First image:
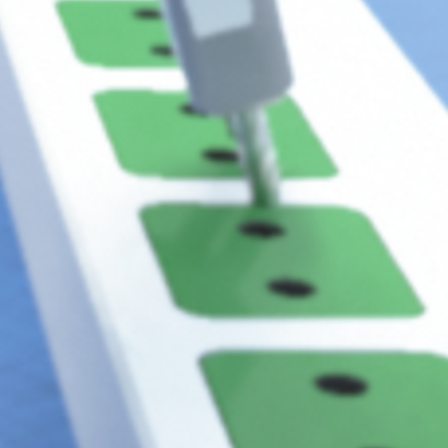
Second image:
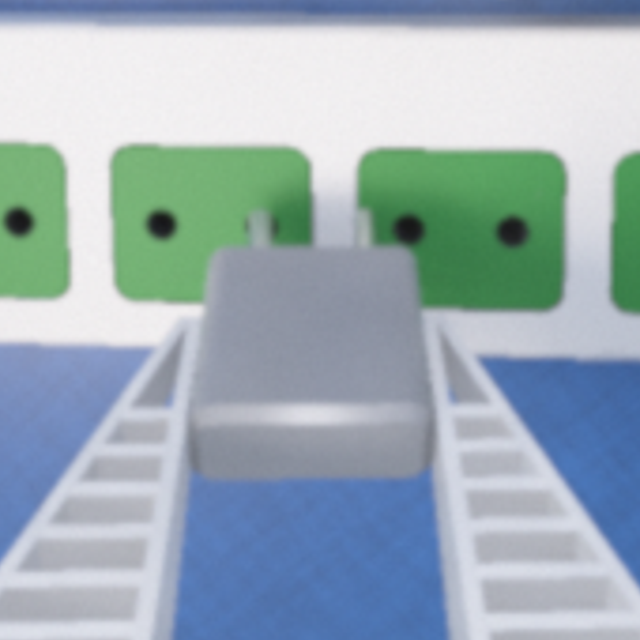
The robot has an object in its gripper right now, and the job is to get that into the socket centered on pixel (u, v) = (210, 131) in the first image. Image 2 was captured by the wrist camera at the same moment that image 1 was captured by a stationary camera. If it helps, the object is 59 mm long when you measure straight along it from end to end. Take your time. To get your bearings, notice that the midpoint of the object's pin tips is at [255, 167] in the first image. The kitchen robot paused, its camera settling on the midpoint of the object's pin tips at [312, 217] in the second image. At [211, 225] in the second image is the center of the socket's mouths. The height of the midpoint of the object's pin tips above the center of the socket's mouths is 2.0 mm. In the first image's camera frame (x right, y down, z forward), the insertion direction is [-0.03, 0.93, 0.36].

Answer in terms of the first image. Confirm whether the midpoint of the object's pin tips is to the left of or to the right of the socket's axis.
Right
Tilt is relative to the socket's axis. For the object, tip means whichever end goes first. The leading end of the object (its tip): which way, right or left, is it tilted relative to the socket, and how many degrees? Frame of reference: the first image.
Right, 16°
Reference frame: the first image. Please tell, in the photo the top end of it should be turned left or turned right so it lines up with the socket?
right
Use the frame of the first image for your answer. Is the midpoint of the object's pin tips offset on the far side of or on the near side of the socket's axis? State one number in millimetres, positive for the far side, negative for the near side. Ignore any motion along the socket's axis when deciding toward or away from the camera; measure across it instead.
-18.5
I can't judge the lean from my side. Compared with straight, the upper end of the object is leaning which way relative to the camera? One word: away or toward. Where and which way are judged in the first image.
toward
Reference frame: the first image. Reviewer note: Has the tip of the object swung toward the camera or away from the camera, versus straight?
The tip has swung 11° away from the camera.
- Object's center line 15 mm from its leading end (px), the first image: [233, 71]
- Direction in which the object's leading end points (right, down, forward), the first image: [0.27, 0.84, 0.47]
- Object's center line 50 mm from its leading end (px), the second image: [312, 406]
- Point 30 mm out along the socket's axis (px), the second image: [171, 277]
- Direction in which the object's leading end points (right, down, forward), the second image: [-0.05, -0.45, 0.89]
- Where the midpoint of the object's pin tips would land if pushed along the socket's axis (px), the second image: [314, 214]
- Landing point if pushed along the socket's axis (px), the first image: [254, 181]
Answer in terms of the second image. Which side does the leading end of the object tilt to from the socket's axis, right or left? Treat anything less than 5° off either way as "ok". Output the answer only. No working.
Left
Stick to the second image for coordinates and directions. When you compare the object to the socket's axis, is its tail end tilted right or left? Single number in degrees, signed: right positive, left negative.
7
